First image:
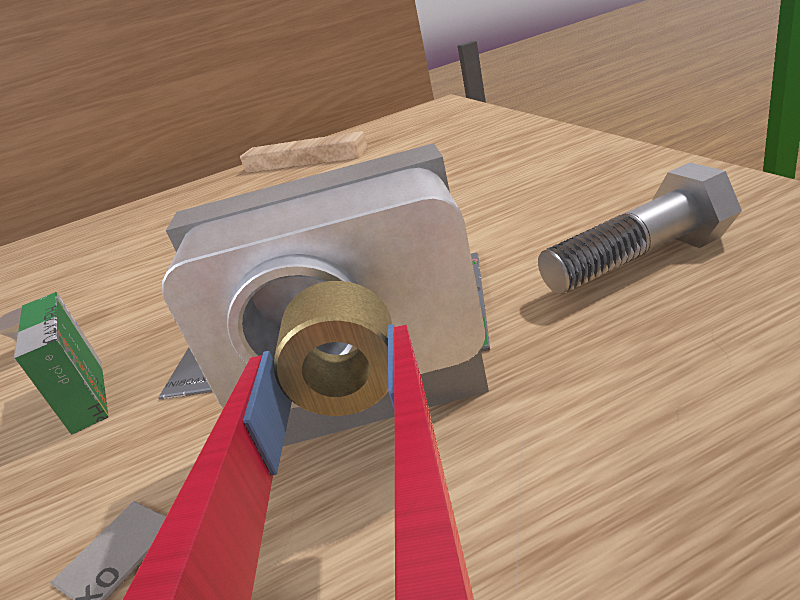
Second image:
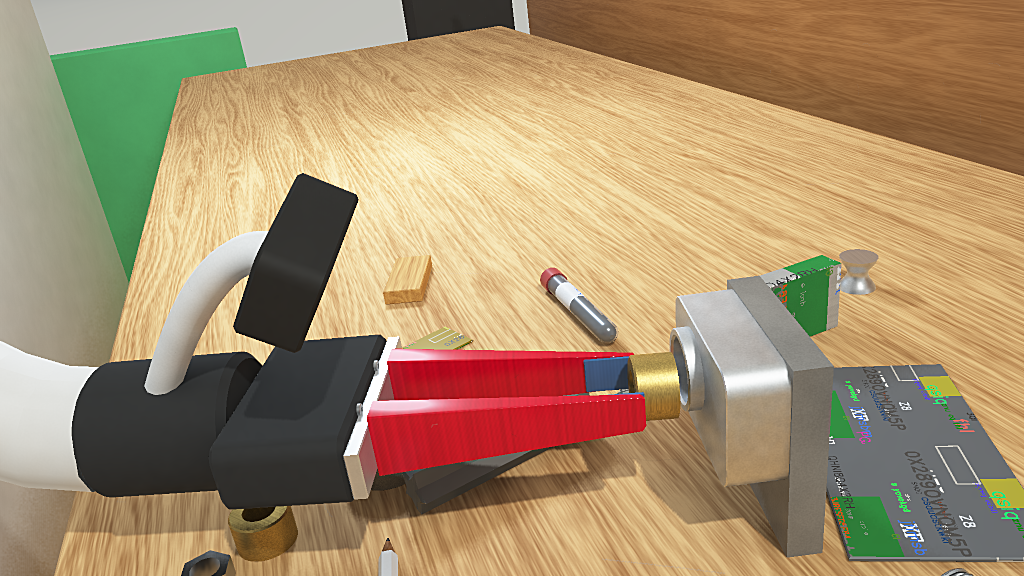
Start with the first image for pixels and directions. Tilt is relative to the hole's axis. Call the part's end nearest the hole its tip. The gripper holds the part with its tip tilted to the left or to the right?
The tip is tilted to the right.
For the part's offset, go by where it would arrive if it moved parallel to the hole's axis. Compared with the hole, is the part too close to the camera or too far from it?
Too close
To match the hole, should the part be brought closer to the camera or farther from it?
Farther
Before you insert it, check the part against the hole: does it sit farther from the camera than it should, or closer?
Closer
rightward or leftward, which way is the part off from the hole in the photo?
rightward
